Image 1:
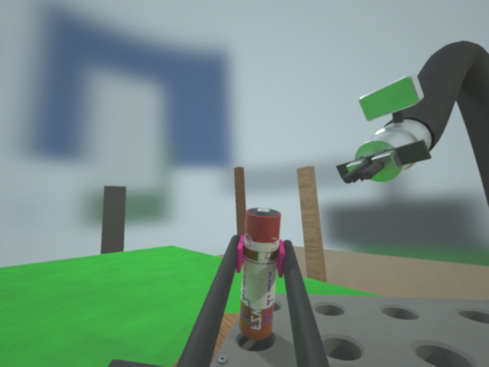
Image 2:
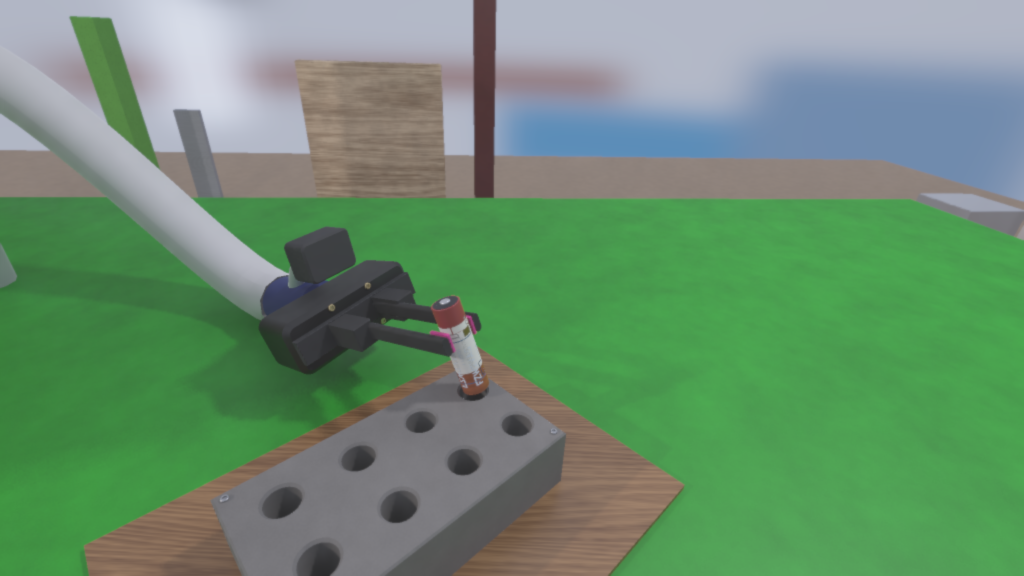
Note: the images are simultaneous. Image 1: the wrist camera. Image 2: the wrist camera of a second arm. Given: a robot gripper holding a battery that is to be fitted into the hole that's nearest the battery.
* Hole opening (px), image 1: [255, 338]
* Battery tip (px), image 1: [255, 326]
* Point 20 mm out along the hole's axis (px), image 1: [253, 298]
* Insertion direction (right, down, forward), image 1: [0.06, 0.99, -0.16]
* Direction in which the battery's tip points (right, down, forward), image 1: [-0.06, 0.99, 0.11]
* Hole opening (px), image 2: [473, 389]
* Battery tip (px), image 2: [476, 386]
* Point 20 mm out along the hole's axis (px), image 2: [472, 366]
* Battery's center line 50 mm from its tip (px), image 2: [452, 323]
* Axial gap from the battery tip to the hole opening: 4.7 mm
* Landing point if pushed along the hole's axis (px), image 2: [476, 391]
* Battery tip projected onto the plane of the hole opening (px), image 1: [256, 335]
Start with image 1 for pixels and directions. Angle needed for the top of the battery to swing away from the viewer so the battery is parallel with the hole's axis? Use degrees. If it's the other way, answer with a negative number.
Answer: 16
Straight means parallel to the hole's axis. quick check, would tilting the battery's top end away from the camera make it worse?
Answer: no
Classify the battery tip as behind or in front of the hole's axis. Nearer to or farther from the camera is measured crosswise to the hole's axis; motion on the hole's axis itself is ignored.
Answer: Behind
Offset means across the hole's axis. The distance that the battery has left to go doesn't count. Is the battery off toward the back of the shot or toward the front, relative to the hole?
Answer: Toward the back
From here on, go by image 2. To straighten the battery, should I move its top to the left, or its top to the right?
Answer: Top to the right
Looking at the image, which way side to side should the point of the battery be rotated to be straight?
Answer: Left
